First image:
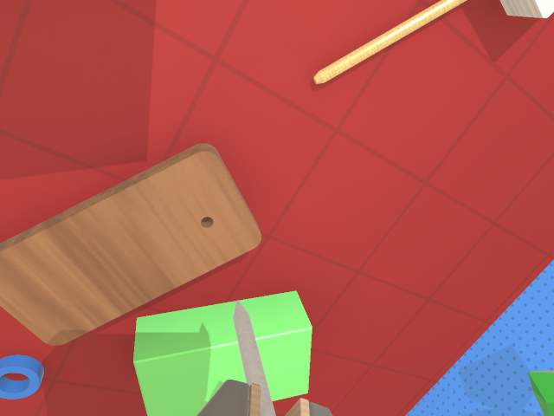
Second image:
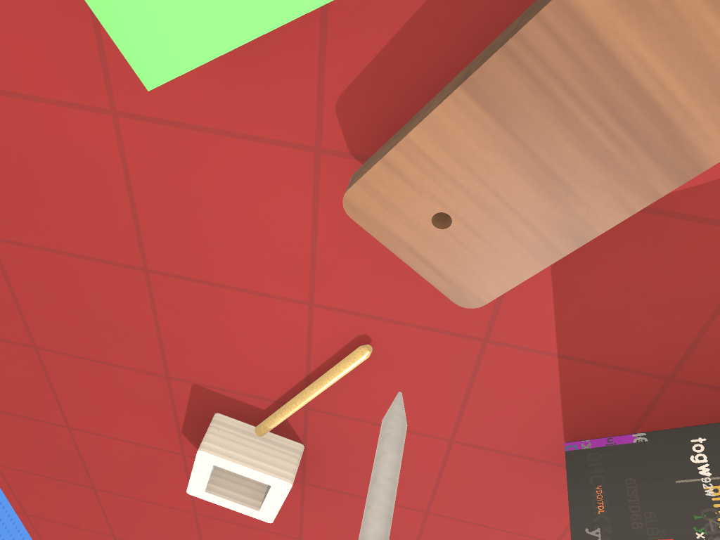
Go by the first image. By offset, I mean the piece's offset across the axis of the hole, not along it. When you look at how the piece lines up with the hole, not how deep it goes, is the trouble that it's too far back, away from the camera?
No
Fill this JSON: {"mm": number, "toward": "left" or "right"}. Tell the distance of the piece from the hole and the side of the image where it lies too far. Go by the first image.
{"mm": 4, "toward": "right"}
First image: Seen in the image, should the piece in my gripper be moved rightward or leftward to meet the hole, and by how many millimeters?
Leftward, 4 mm
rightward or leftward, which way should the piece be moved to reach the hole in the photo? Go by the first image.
leftward
